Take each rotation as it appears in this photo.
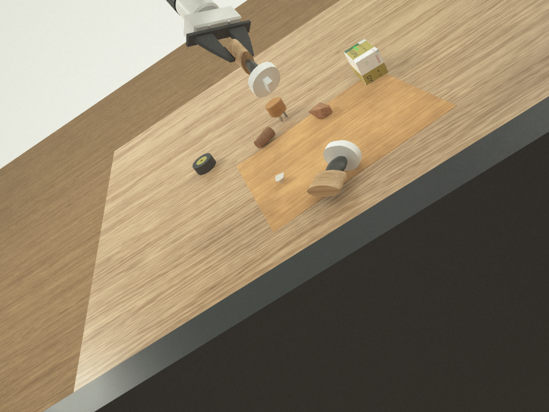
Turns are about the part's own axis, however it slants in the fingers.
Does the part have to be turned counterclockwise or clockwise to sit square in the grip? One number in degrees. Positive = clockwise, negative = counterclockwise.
27
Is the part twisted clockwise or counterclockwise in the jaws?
counterclockwise
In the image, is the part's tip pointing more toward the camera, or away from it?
toward
